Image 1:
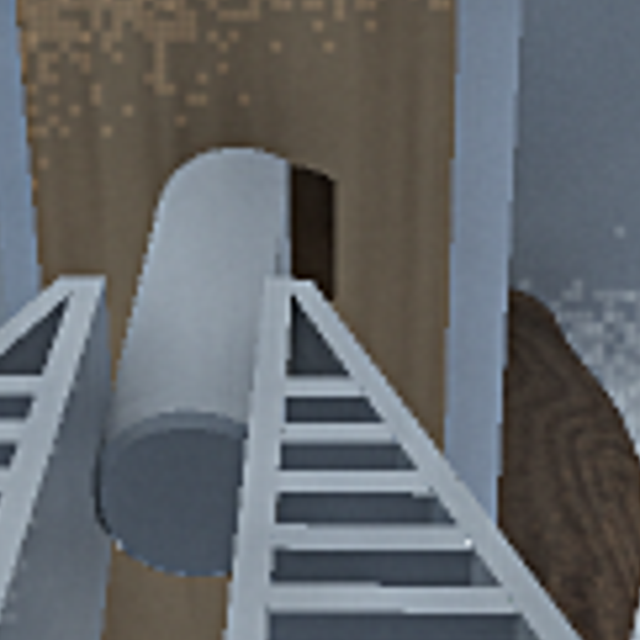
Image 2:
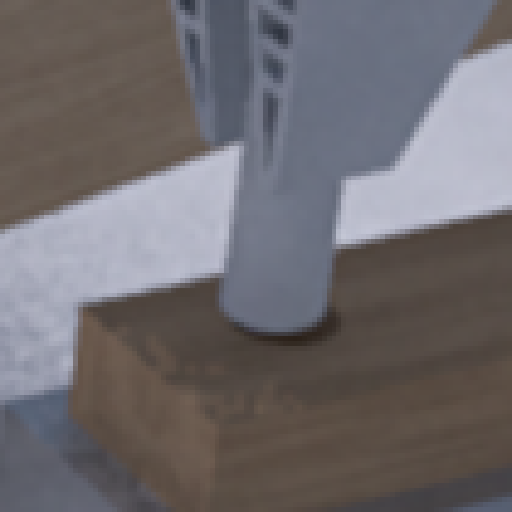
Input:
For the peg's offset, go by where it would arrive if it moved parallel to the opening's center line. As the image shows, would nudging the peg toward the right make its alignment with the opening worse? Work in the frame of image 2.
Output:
No
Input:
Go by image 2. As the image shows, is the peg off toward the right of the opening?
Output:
No
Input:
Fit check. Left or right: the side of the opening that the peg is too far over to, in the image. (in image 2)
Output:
Left
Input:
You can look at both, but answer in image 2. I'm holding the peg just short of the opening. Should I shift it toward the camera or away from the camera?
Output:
I should shift it away from the camera.
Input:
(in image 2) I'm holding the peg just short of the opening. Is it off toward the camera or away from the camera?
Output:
It's off toward the camera.
